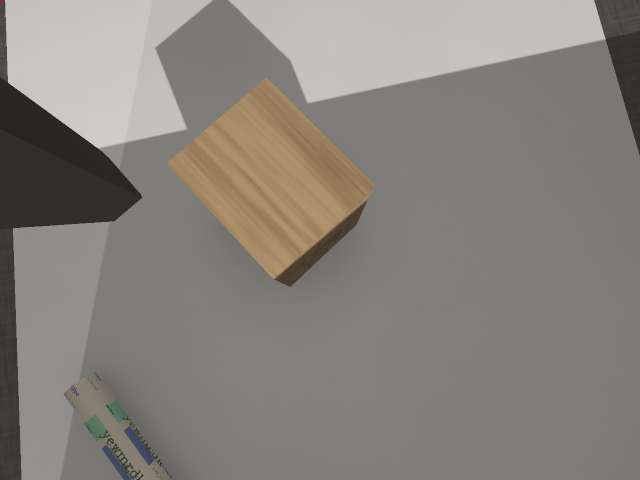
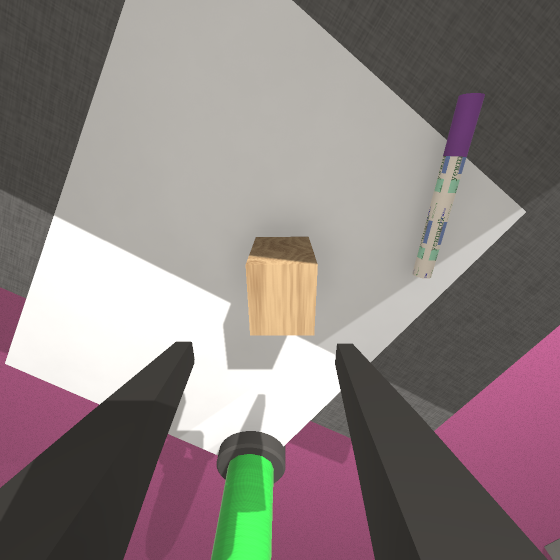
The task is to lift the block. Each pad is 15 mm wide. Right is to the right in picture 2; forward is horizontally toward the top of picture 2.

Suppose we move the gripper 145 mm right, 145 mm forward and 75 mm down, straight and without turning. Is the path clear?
Yes

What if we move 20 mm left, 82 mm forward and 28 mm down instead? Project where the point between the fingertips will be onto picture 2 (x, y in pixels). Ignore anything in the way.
(227, 195)

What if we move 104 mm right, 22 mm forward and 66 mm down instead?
(407, 273)
